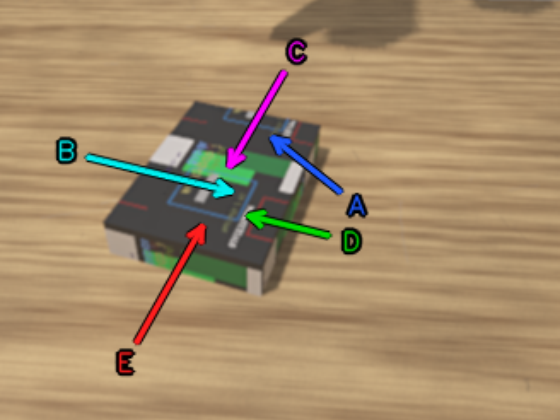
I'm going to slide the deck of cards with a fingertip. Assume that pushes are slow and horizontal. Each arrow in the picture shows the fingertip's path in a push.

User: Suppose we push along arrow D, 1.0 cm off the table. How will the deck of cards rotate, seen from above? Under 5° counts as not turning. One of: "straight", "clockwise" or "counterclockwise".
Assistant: clockwise

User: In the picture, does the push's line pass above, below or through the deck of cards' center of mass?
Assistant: Below it

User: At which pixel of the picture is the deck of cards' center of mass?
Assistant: (223, 184)

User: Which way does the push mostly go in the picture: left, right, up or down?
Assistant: left

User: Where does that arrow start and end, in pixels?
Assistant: From (327, 235) to (249, 215)
